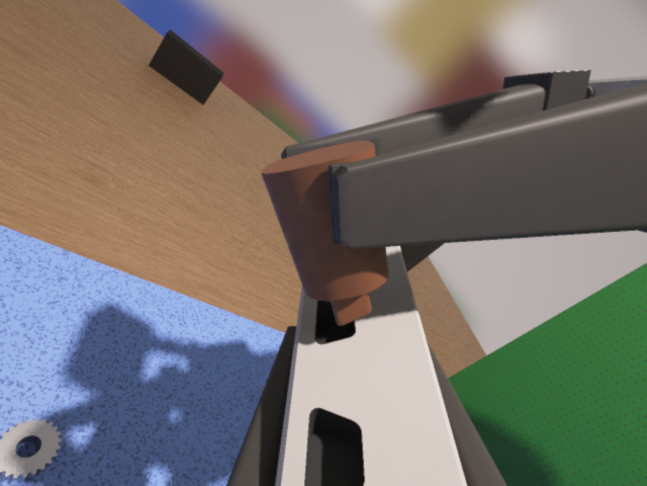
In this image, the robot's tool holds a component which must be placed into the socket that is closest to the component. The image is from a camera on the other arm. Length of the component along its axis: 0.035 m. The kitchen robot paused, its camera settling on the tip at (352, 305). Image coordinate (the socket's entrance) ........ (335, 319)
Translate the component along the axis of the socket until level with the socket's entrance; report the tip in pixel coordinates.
(350, 327)
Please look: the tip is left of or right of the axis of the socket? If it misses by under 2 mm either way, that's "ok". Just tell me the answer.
Right
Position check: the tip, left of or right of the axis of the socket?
Right
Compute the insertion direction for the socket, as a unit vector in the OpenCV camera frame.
[0.00, 0.84, 0.55]
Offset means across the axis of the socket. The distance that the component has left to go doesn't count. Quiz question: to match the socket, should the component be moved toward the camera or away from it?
Away from it
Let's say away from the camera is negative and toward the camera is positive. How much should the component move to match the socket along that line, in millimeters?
-3 mm
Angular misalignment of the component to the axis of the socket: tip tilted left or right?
Right
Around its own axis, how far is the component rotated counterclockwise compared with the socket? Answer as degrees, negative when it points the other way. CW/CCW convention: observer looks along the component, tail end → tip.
5
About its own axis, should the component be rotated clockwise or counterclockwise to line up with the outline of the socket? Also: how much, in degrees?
Clockwise, 5 deg
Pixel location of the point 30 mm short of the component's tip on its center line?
(322, 179)
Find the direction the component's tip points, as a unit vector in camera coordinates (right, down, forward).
[0.23, 0.91, 0.35]
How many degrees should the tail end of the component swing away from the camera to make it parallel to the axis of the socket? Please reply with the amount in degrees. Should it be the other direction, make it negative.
-11
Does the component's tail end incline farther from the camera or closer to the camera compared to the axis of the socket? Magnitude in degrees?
Farther, 11 deg
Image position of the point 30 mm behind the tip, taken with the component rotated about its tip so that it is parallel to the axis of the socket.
(360, 184)
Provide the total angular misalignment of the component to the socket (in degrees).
18 deg
